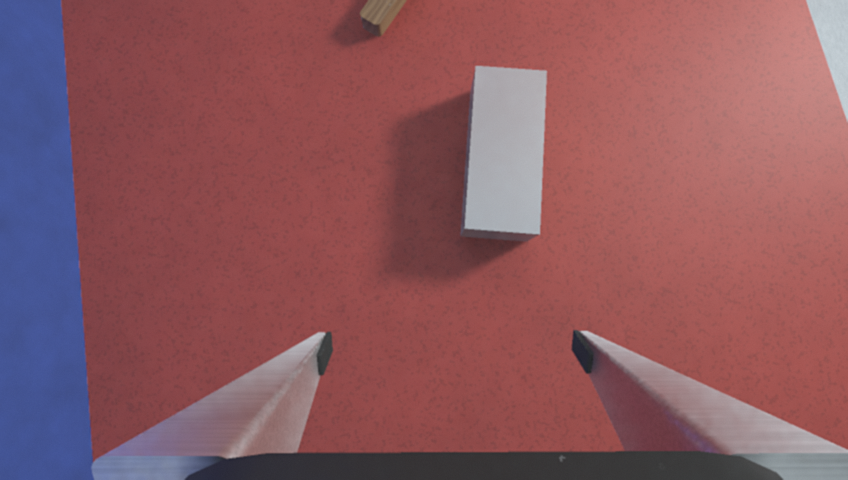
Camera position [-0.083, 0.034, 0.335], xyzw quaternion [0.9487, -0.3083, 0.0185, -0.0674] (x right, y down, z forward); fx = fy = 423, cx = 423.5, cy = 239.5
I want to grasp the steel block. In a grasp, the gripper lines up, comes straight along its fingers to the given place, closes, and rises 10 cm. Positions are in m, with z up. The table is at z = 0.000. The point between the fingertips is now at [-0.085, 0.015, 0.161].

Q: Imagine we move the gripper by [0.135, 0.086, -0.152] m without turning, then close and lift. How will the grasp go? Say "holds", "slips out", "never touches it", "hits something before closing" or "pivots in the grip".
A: pivots in the grip

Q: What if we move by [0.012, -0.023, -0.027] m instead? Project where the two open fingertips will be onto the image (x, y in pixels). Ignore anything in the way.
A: [394, 360] and [603, 359]

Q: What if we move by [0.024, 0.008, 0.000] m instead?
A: [369, 289] and [605, 287]

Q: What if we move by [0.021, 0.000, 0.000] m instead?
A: [376, 309] and [613, 307]

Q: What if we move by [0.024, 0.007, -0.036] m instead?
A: [381, 292] and [576, 291]
